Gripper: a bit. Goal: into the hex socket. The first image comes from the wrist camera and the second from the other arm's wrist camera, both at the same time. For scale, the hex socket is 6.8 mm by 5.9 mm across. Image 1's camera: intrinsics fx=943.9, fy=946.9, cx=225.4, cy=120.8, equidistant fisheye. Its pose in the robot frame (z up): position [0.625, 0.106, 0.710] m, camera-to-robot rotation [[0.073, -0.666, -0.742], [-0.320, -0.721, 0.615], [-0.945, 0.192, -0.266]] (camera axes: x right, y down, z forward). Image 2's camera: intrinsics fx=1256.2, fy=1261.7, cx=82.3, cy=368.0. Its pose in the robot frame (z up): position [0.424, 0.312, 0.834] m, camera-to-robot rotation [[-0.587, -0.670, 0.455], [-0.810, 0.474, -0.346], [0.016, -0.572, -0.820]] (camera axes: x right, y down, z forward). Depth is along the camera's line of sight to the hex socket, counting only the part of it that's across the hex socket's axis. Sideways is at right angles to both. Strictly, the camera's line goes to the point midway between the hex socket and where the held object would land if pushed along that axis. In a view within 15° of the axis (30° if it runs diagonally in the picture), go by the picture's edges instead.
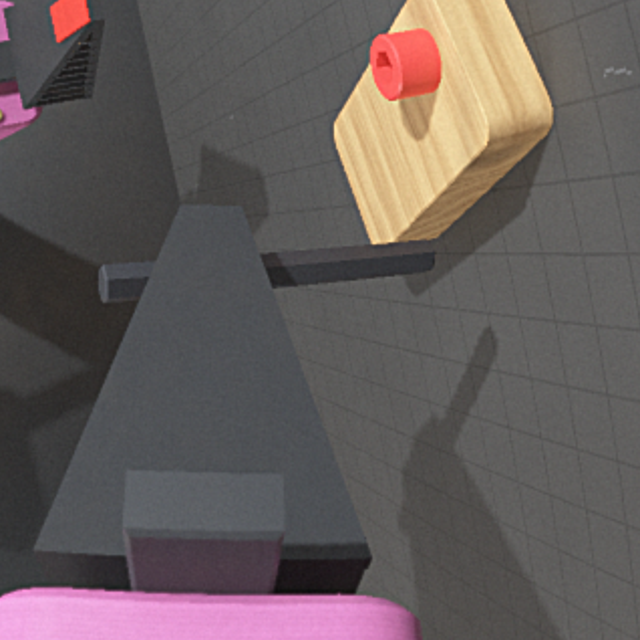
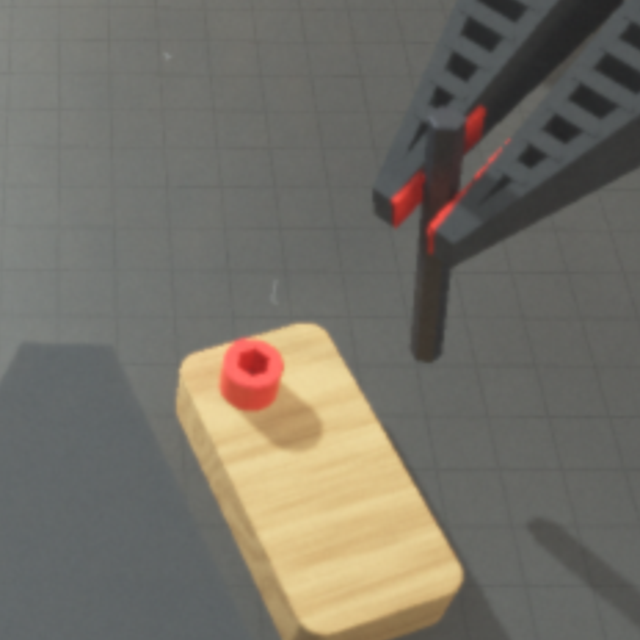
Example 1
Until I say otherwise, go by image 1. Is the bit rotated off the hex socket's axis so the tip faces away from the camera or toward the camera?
Away

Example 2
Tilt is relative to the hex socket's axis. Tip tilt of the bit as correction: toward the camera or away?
As correction, the tip should be tilted 6° toward the camera.
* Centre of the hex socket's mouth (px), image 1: (384, 68)
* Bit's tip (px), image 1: (427, 255)
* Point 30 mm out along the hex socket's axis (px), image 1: (219, 100)
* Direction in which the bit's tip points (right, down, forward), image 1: [0.94, -0.02, 0.35]
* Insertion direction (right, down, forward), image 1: [0.94, -0.19, 0.27]
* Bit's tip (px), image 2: (425, 353)
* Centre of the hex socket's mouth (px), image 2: (253, 362)
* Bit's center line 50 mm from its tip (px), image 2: (444, 148)
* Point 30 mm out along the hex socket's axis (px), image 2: (276, 260)
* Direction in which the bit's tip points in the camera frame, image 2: [0.14, 0.65, 0.75]
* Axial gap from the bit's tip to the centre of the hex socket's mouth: 1 mm
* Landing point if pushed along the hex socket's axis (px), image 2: (425, 355)
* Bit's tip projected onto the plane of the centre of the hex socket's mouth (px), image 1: (430, 254)

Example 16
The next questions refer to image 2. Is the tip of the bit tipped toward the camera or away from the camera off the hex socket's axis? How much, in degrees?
Toward, 2°

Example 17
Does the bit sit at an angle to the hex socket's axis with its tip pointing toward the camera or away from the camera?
Toward

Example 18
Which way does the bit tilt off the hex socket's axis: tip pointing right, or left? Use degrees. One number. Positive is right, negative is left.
11

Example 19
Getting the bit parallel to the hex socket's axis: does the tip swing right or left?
Left

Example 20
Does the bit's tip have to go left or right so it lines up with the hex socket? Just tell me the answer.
Left

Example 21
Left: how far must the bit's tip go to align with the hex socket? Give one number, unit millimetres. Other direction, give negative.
30
